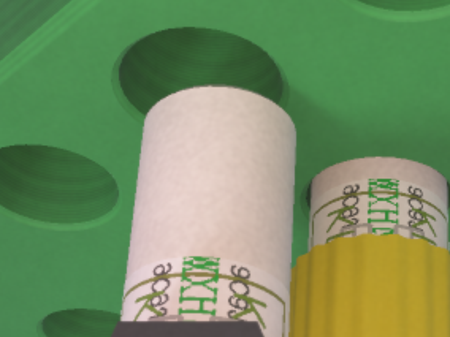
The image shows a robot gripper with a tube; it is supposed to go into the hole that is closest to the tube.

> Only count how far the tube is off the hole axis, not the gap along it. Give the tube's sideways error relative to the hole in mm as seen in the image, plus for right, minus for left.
+2.8 mm
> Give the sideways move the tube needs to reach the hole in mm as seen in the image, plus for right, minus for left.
-2.8 mm
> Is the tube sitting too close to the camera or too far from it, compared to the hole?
Too far
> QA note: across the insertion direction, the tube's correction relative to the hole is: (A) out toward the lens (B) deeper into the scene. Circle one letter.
A
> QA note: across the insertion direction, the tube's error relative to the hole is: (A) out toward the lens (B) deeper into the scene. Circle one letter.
B
